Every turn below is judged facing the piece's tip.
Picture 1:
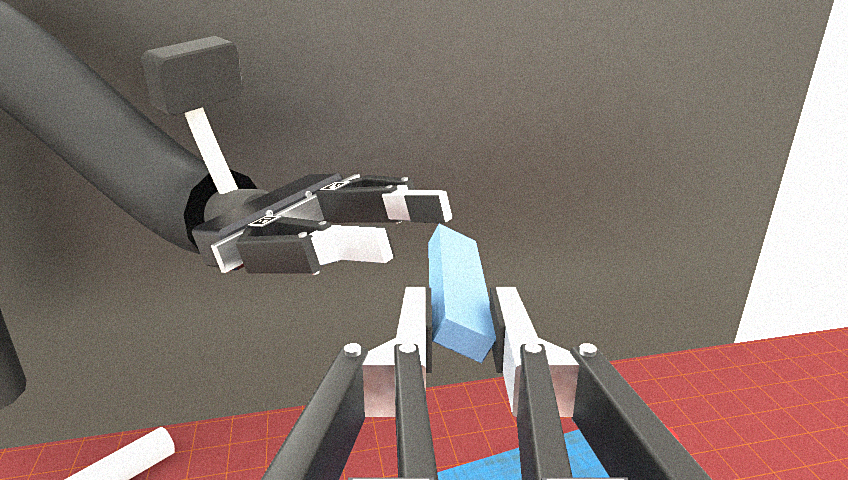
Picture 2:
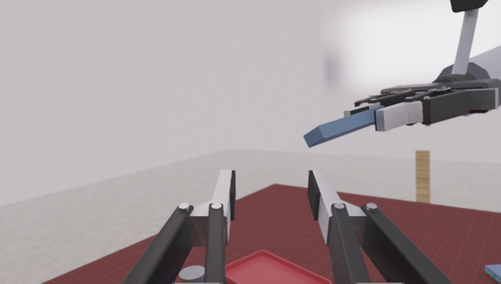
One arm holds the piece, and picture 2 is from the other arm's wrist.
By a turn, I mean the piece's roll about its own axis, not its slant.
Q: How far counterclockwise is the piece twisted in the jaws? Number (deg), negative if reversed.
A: +27
